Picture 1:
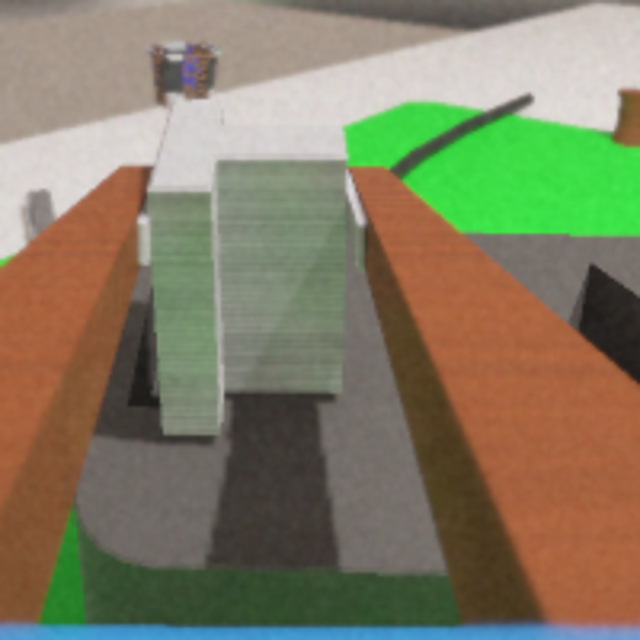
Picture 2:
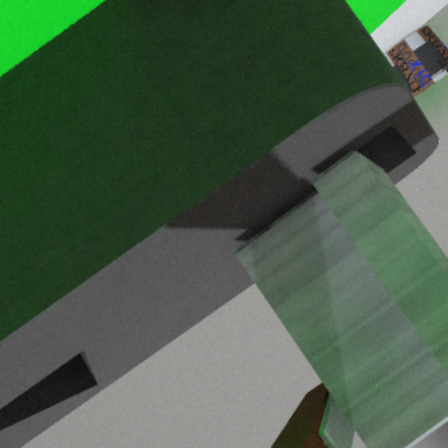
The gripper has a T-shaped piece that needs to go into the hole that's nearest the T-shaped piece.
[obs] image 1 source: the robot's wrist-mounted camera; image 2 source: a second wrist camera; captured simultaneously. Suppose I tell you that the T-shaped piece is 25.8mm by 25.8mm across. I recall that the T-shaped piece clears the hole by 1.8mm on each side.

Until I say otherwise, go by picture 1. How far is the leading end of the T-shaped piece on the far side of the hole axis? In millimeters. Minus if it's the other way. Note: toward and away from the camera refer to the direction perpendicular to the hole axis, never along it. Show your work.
Picture 1: tip at (257, 372), hole at (230, 337)
Picture 2: tip at (305, 204), hole at (336, 188)
Let g be the gap along the axis, d the offset away from picture 1's camera, and s the offset to the right in picture 1
s ≈ 4.2 mm
In picture 1 it looks -5.1 mm out along the axis: 0.74 g + 0.68 d - 0.01 s = -5.1
In picture 2 it looks -0.6 mm out along the axis: 0.98 g + 0.21 d + 0.04 s = -0.6
Solving: g = 1.1 mm, d = -8.6 mm
Answer: -8.6
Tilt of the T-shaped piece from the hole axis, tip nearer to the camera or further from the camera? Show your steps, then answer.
Tip at (257, 372)
30 mm back along its center line: (253, 203)
If it were straight, that would be at (258, 208)
The difference has a component of 4.2 px further from the camera
At about 4.09 px/mm, that's 4.2 / 4.09 = 1.0 mm
Its tail end leans asin(1.0 / 30) = 2° that way, so its tip points nearer to the camera
Answer: Nearer
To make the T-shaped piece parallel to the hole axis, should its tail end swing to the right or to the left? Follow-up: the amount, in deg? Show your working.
Tip at (257, 372)
30 mm back along its center line: (253, 203)
If it were straight, that would be at (258, 208)
The difference has a component of 4.9 px to the left
At about 7.01 px/mm, that's 4.9 / 7.01 = 0.7 mm
Its tail end leans asin(0.7 / 30) = 1° that way, so its tip points to the right
Answer: 1° right
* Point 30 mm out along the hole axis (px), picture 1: (229, 180)
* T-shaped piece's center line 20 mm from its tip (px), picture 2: (376, 304)
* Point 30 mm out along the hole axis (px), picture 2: (434, 333)
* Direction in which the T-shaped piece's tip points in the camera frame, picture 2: [-0.59, -0.80, 0.14]
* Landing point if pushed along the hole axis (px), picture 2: (302, 199)
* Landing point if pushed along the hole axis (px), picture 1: (256, 377)
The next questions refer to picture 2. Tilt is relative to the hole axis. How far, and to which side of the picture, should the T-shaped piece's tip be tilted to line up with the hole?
2° to the right
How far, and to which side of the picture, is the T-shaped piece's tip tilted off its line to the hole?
2° to the left
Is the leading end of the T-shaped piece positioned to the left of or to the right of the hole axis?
Left
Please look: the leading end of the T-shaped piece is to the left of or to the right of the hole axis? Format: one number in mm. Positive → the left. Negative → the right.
5.8
